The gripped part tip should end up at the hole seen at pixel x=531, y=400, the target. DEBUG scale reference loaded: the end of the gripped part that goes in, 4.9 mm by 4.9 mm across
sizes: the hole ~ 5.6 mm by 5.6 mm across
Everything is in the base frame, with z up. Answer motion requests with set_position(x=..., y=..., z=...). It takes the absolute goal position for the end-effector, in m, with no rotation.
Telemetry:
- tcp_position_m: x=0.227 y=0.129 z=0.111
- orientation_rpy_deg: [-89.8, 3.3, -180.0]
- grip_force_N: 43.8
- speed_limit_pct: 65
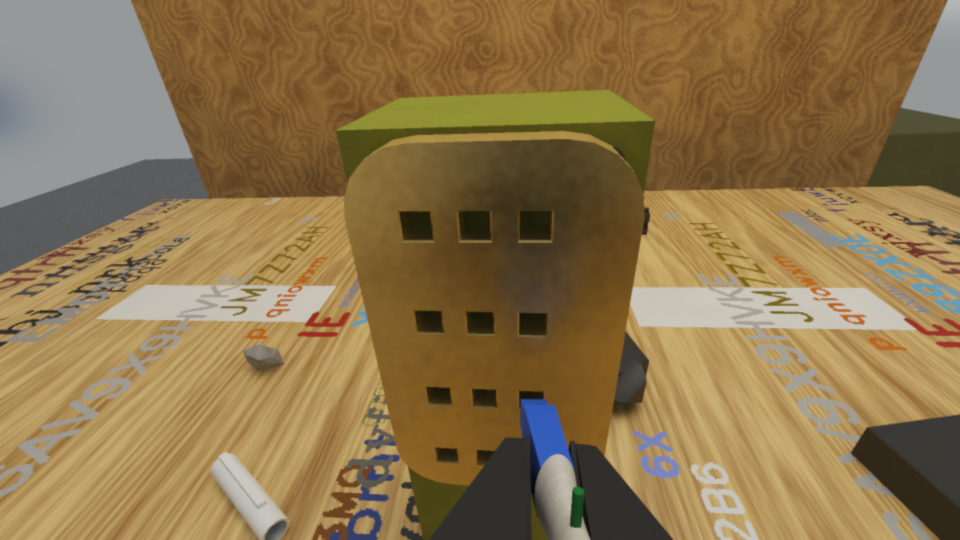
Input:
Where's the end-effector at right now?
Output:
x=0.227 y=0.129 z=0.111
